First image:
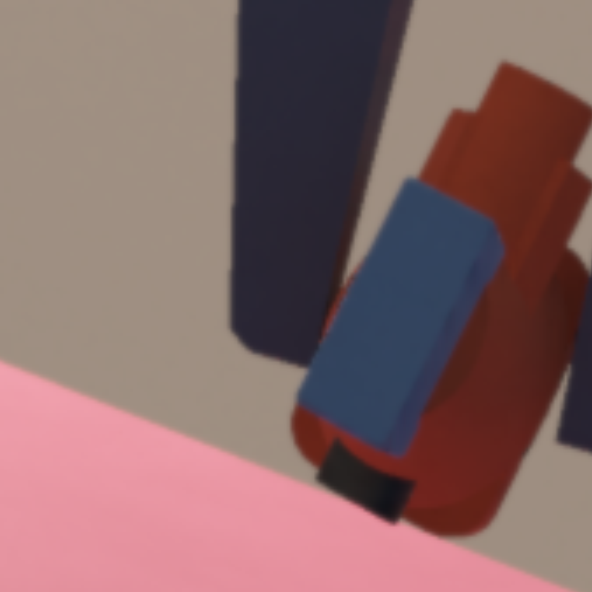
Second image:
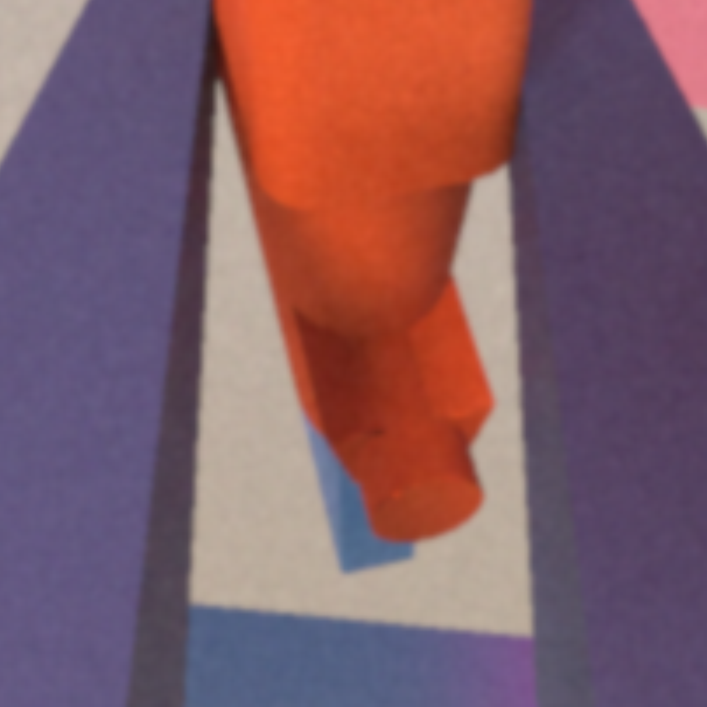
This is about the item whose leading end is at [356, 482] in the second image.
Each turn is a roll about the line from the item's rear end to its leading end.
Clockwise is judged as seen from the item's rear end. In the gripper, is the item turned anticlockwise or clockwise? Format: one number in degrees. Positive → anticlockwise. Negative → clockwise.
13

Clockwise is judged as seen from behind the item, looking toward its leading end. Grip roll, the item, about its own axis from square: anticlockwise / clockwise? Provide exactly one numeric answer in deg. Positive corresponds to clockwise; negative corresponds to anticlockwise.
-13

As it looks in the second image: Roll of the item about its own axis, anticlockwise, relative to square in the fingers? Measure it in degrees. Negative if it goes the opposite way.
13

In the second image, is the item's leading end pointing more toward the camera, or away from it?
Away

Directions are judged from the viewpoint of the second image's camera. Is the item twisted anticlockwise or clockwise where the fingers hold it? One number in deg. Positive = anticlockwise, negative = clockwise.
13
